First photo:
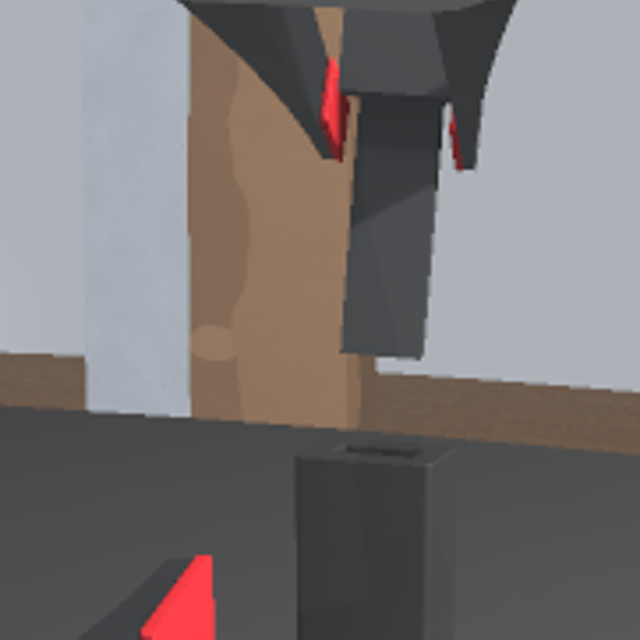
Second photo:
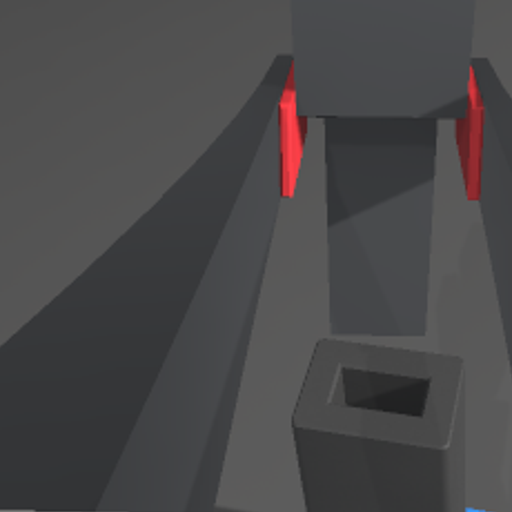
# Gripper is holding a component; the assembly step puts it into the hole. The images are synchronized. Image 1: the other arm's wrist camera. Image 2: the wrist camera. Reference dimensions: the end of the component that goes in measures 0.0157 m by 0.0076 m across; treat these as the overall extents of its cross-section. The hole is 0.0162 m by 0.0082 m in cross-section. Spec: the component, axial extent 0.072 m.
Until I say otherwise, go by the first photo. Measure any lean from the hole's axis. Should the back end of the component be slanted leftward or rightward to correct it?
It should be slanted leftward.
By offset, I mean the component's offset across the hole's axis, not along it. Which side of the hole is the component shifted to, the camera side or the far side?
The camera side, 0.8 mm.
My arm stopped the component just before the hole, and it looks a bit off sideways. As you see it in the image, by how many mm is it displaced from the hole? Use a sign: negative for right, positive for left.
-0.7 mm
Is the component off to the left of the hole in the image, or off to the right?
It's off to the right.
